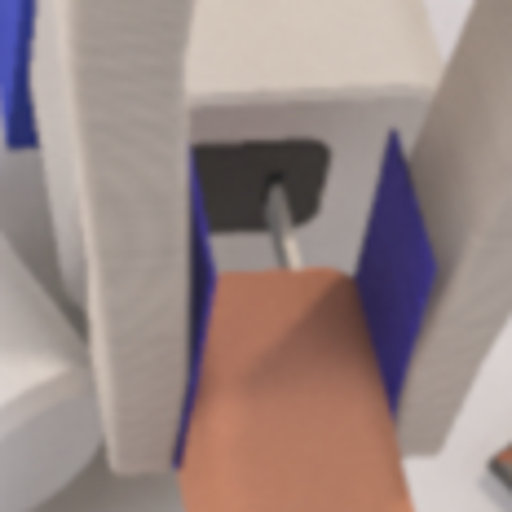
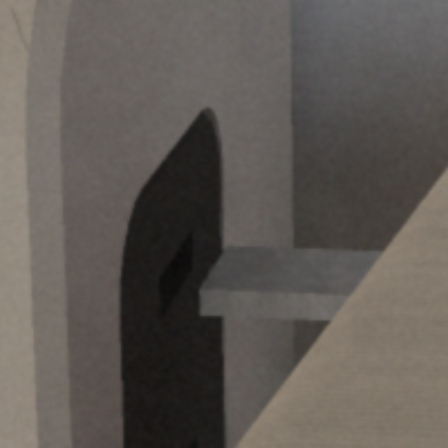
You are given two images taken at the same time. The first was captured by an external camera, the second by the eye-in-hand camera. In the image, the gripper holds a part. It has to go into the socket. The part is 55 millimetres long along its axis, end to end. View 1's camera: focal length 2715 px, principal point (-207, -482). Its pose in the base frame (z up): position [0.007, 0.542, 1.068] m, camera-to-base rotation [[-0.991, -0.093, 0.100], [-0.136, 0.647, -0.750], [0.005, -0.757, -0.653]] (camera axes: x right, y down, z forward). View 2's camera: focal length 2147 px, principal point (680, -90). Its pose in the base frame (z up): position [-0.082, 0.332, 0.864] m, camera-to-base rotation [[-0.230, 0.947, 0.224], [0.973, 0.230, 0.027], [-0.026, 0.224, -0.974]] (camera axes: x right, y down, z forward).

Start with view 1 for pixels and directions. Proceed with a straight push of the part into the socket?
Yes. It's lined up and straight, so guide it straight in.
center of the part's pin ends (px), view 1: (227, 200)
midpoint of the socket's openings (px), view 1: (227, 189)
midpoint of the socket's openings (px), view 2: (179, 379)
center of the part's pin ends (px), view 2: (209, 385)
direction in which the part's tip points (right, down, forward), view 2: [-1.00, -0.03, 0.02]
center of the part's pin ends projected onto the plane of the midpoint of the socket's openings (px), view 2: (179, 384)
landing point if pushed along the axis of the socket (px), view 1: (225, 189)
